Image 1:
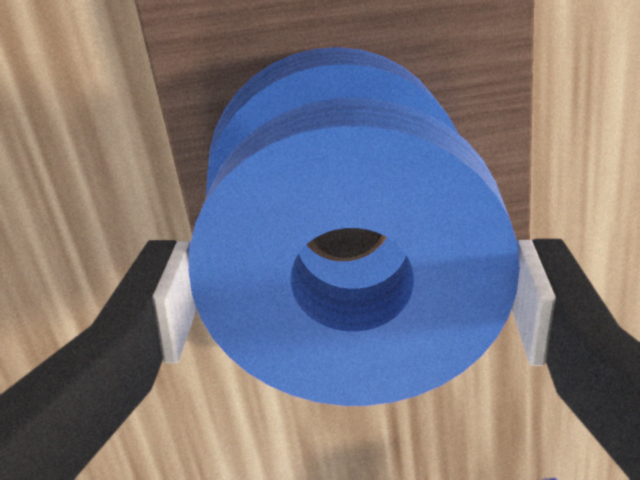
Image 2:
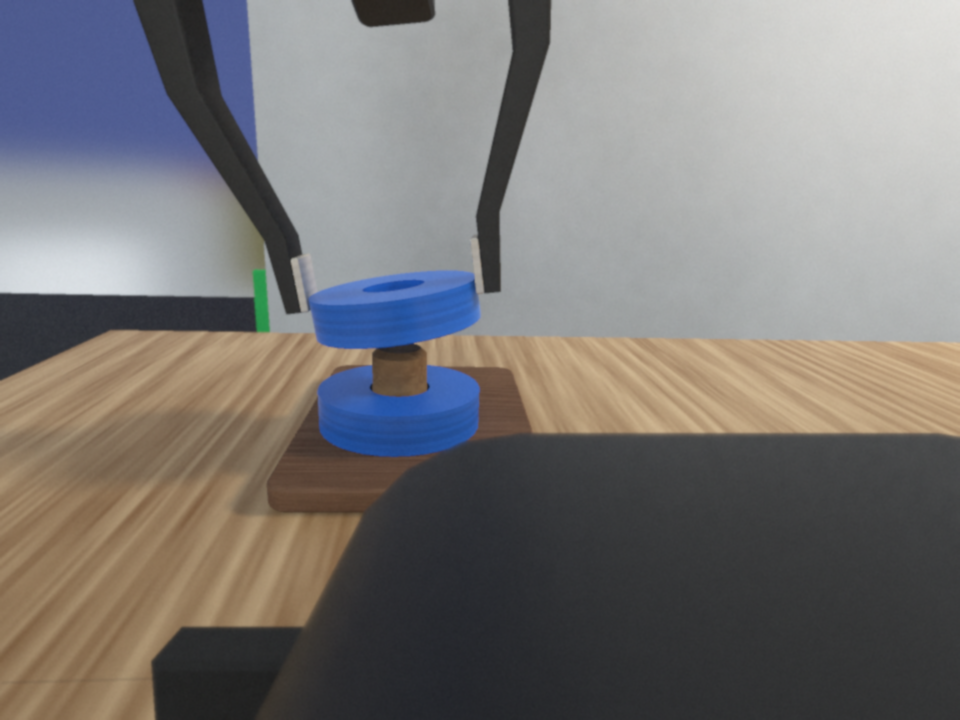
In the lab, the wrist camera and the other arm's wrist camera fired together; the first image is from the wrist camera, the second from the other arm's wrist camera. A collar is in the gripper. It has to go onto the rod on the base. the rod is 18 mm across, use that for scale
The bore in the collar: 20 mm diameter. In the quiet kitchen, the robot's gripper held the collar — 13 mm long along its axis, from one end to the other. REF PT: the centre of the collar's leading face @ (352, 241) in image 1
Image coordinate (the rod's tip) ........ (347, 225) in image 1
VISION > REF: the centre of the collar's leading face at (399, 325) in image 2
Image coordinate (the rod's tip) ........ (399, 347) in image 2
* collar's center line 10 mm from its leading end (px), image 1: (352, 271)
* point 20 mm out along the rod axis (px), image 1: (363, 282)
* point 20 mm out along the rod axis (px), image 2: (399, 286)
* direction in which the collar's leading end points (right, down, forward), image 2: [0.11, 0.95, 0.29]
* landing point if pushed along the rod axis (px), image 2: (399, 347)
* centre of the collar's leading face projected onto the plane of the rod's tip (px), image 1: (347, 222)
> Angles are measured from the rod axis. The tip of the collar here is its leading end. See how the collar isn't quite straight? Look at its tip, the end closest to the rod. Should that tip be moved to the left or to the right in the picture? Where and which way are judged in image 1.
Left
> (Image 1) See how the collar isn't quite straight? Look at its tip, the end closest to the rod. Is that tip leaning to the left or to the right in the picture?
Right
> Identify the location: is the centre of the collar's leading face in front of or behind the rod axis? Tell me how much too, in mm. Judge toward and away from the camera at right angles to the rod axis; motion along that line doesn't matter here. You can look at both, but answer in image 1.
0.5 mm in front
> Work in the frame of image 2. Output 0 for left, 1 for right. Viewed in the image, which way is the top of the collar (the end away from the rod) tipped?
0
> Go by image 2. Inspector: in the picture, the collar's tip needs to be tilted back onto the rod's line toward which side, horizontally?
Left
